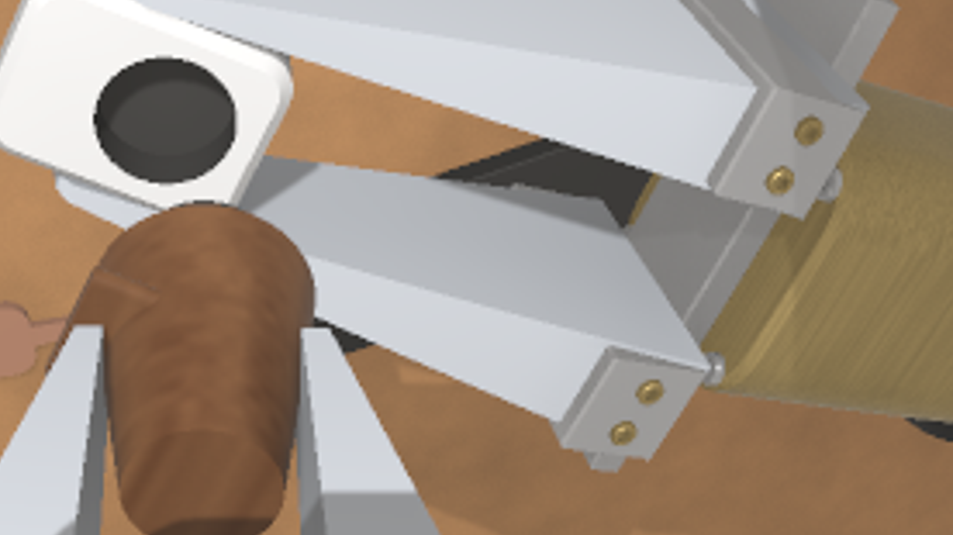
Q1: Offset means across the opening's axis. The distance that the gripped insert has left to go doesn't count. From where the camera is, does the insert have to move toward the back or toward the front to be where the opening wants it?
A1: front

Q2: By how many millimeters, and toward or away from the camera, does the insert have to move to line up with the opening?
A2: 2.0 mm toward the camera.

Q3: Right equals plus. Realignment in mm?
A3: -4.9 mm

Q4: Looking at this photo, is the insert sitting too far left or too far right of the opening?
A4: It's sitting too far right.
